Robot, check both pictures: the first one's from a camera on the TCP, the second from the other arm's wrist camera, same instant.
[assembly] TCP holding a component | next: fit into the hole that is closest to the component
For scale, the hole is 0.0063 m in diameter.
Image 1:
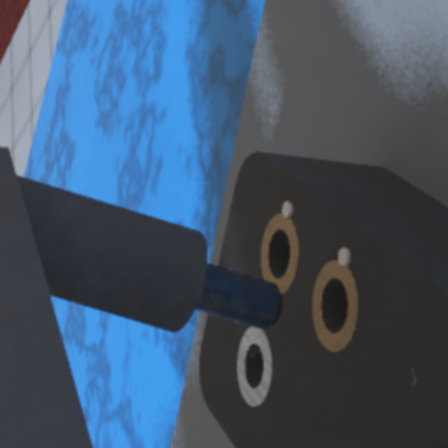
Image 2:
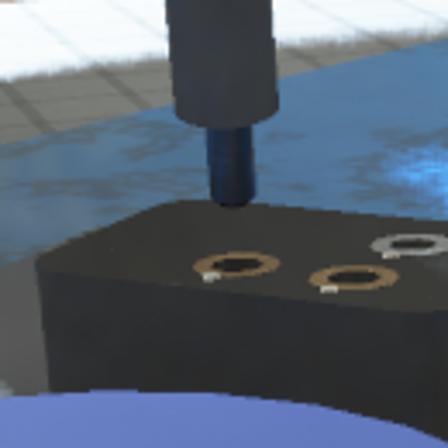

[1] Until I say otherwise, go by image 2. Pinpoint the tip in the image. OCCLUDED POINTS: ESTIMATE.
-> (234, 201)
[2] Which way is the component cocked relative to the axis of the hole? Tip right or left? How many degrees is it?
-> right, 1°
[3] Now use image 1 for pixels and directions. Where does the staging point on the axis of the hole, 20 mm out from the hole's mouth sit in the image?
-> (168, 287)
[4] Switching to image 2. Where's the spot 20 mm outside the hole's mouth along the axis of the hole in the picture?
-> (224, 88)
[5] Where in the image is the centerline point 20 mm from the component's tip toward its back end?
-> (220, 28)
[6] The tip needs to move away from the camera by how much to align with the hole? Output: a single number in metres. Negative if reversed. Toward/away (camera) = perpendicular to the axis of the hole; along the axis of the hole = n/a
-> -0.0010
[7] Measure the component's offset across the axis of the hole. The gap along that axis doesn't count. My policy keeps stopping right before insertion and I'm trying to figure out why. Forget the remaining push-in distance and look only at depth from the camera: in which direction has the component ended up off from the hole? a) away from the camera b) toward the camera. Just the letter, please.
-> a
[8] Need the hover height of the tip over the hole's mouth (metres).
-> 0.0072 m
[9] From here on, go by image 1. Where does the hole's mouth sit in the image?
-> (334, 305)
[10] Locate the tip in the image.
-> (274, 308)
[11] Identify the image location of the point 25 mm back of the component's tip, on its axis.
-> (68, 245)
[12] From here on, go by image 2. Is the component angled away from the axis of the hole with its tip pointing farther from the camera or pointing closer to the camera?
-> farther
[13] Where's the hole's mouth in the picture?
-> (236, 265)
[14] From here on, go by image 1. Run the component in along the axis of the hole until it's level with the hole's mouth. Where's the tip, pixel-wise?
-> (334, 314)
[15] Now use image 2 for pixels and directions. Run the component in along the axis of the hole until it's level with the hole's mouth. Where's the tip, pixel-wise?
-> (238, 262)
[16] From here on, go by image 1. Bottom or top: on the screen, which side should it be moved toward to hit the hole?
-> top
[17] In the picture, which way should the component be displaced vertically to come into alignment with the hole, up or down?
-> Up
